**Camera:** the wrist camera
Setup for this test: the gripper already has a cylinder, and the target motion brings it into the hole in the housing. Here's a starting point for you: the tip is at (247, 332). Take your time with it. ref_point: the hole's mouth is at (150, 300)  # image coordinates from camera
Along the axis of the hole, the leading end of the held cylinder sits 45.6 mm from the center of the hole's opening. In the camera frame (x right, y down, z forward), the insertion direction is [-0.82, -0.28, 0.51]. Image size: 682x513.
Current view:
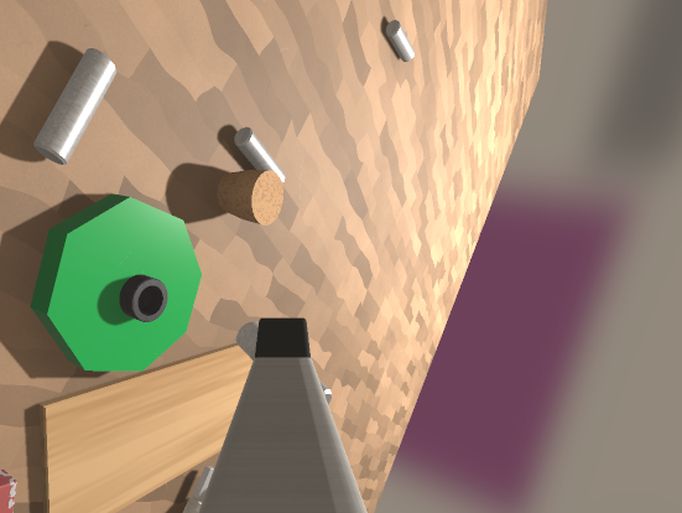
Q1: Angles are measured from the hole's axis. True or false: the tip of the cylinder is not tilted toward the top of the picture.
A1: False

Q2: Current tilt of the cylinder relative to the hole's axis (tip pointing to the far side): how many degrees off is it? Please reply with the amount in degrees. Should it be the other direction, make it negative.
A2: 4

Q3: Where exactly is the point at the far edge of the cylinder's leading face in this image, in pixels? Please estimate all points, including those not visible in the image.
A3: (254, 335)

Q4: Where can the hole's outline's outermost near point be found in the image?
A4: (139, 296)

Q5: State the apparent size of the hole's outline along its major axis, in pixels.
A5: 31

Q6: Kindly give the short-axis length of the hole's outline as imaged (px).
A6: 24

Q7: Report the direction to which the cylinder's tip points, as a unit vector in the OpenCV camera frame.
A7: [-0.62, -0.57, 0.55]

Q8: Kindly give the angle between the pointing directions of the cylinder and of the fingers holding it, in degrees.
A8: 42

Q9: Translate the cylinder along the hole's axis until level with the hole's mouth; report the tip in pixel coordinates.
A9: (151, 298)
